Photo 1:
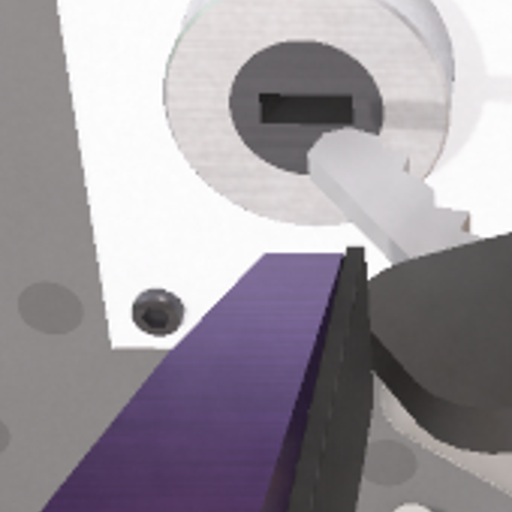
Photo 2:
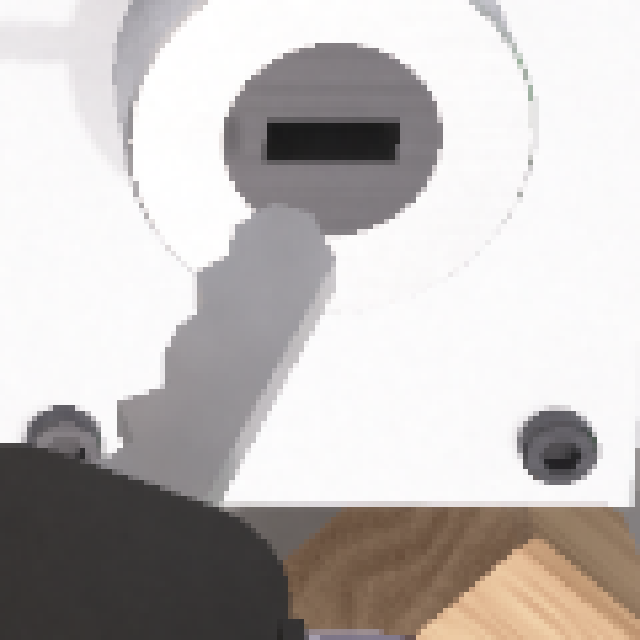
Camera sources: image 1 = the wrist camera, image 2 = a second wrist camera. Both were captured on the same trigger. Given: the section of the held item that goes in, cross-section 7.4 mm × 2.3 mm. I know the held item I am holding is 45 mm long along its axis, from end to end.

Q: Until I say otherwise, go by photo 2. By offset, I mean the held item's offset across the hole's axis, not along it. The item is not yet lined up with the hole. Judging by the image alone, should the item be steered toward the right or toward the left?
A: Toward the right

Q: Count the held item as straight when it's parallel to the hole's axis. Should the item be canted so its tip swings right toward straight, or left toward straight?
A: Left

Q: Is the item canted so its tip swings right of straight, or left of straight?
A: Right
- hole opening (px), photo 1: [306, 109]
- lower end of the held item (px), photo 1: [337, 143]
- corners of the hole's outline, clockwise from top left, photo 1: [258, 93], [352, 94], [354, 124], [261, 123]
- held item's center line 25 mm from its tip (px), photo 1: [469, 269]
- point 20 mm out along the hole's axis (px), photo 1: [276, 236]
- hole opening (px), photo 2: [331, 140]
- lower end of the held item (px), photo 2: [292, 223]
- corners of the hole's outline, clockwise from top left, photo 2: [266, 118], [400, 118], [397, 162], [264, 161]
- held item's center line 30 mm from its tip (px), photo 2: [88, 579]
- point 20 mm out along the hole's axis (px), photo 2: [392, 343]
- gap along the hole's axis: 7 mm
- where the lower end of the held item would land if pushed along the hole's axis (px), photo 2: [273, 154]
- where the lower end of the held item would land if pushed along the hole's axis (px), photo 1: [346, 99]
